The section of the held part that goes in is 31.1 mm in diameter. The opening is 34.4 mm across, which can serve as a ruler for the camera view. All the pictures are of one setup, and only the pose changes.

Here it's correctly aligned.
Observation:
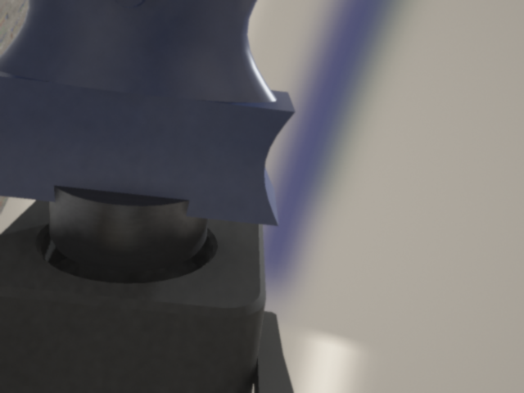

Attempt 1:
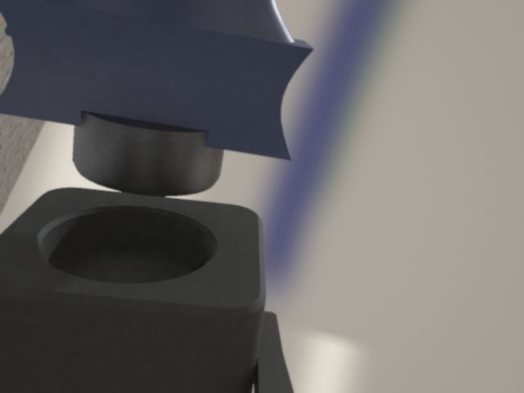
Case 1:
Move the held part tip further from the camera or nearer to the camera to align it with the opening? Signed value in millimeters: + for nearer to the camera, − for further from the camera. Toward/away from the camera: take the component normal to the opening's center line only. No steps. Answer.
9.3
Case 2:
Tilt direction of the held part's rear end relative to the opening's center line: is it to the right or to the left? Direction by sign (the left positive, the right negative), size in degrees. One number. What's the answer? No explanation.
-3
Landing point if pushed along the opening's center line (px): (145, 221)

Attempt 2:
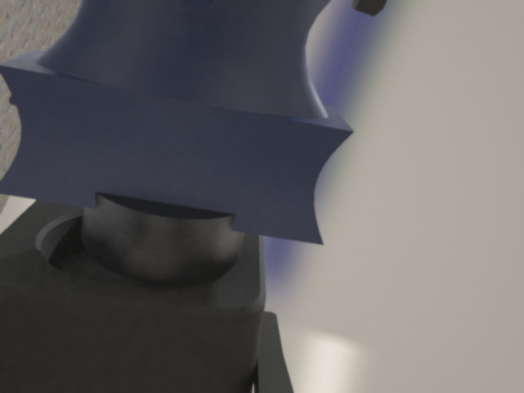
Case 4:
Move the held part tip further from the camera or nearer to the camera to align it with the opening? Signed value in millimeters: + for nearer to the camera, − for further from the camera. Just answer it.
-5.6
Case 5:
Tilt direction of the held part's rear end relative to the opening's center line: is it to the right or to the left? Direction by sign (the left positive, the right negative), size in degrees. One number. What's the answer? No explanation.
-4
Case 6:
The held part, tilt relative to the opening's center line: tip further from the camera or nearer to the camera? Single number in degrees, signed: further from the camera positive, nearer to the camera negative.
1
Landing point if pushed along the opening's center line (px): (162, 252)

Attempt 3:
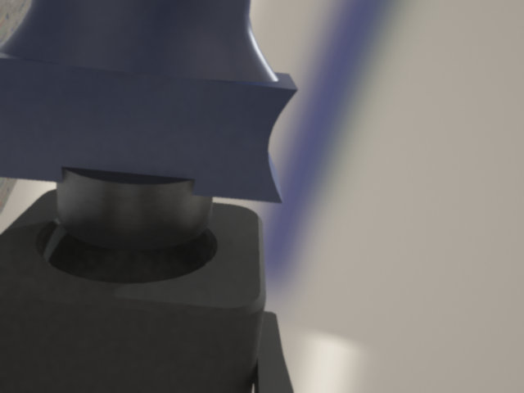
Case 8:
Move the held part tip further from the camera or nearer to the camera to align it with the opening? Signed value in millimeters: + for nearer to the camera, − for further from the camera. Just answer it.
2.7
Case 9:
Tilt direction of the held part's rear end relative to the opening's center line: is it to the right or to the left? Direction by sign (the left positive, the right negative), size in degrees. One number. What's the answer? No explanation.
1
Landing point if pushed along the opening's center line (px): (135, 233)

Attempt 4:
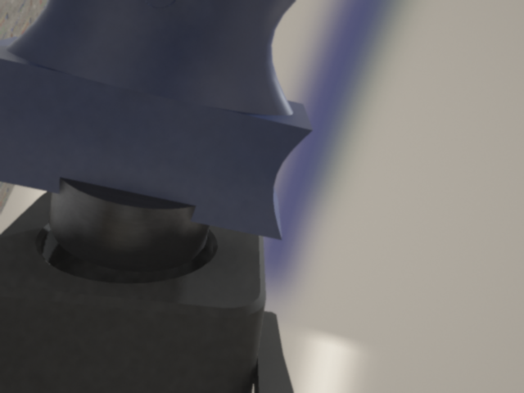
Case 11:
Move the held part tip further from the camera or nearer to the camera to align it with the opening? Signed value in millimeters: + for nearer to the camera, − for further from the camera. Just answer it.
-0.8
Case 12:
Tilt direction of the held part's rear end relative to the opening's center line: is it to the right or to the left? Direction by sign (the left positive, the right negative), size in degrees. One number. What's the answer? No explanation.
-6
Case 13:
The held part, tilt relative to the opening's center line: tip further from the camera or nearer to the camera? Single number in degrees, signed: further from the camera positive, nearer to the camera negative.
3
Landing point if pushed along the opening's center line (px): (129, 240)

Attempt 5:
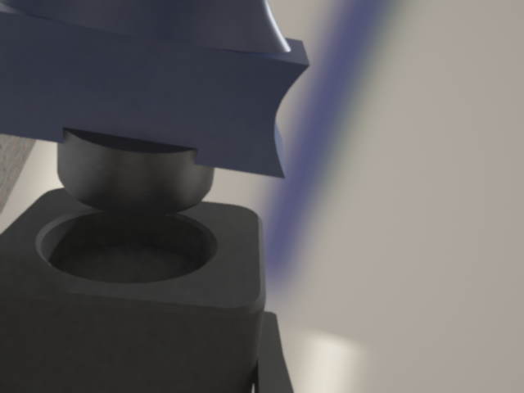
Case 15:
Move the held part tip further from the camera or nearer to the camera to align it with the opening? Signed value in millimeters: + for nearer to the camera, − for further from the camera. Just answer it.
4.6
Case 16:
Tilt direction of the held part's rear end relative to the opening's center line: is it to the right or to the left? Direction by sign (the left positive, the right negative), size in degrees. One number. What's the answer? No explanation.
-1
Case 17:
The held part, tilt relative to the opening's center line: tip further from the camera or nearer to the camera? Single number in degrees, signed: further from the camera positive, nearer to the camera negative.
8
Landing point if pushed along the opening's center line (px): (134, 229)

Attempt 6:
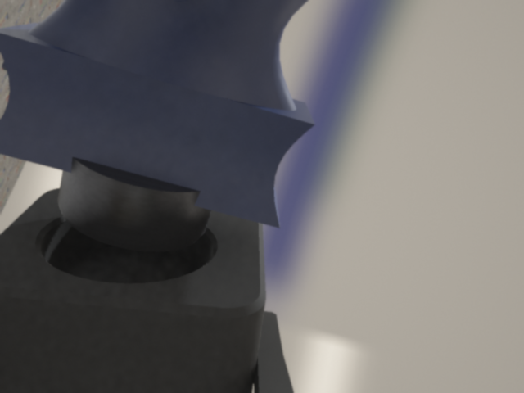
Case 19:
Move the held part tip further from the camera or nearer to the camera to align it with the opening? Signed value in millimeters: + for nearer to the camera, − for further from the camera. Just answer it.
4.8
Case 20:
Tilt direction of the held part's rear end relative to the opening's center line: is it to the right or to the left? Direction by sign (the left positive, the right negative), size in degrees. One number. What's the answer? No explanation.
-9
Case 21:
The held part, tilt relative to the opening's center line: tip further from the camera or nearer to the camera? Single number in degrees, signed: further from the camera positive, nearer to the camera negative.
2
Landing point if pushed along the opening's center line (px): (133, 229)

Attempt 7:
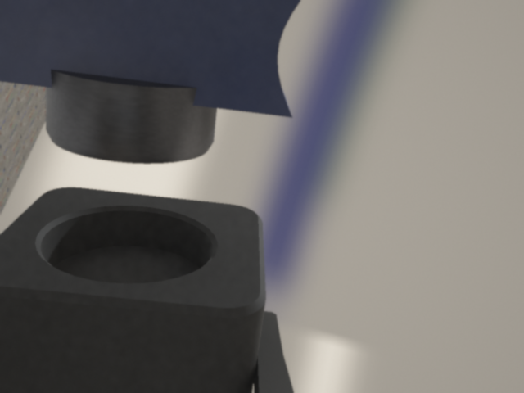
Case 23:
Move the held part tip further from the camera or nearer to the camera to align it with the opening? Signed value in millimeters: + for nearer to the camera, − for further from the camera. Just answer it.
0.1
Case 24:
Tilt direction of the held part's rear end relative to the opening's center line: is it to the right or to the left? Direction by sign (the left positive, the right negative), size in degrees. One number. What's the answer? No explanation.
0
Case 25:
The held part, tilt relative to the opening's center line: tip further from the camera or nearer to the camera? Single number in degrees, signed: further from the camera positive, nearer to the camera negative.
0
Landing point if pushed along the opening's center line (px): (128, 238)
